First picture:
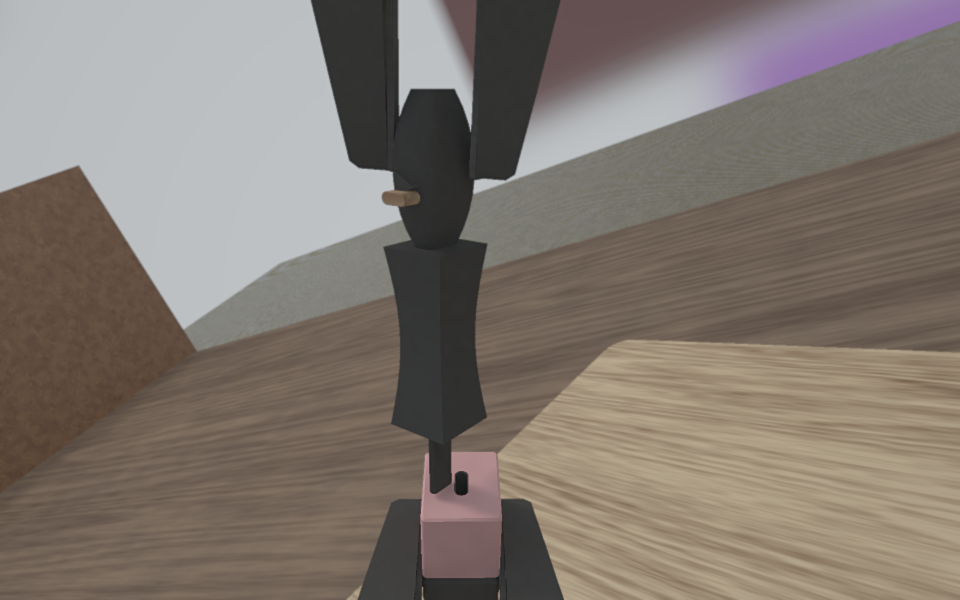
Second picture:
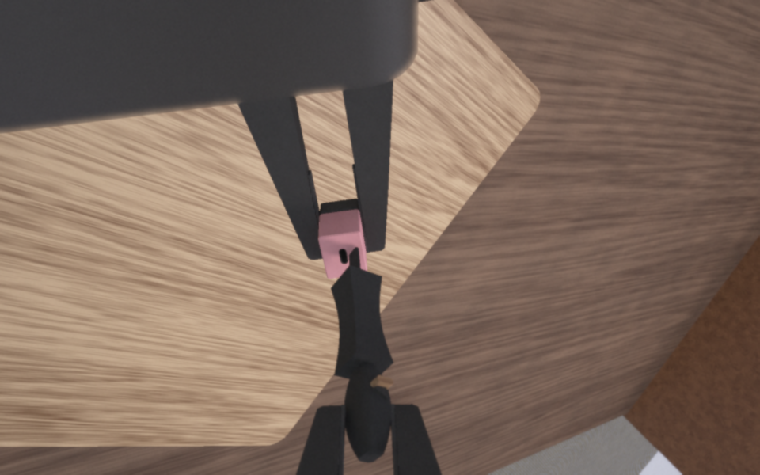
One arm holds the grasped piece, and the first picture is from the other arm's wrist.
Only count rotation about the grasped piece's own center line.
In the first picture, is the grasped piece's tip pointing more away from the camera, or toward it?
Away
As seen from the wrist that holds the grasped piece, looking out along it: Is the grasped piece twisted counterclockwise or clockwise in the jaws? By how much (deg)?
Clockwise, 32°
